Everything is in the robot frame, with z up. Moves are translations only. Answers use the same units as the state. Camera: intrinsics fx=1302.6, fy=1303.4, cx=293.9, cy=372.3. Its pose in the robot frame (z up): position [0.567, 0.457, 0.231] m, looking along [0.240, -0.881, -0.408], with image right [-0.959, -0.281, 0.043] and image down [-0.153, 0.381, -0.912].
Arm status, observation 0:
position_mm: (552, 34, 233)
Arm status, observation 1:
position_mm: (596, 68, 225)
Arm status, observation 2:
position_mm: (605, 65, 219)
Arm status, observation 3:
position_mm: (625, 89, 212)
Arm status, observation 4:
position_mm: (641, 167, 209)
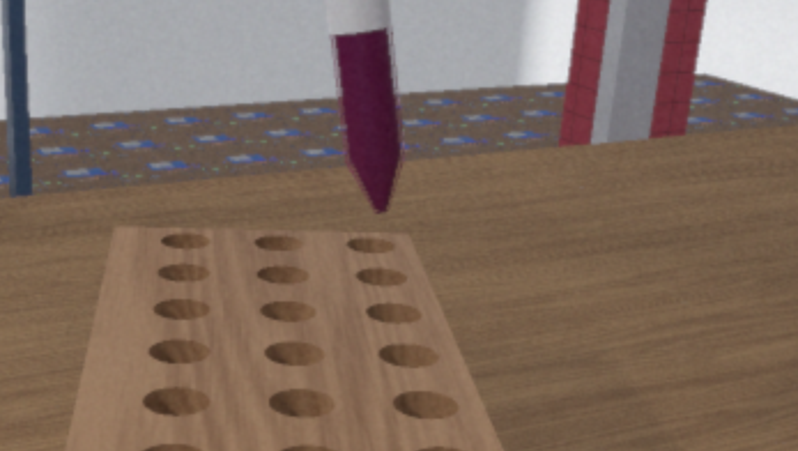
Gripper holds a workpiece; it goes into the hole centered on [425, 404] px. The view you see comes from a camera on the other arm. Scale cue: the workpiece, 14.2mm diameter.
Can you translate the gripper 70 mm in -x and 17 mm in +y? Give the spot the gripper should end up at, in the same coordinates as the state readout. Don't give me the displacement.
(571, 184, 209)
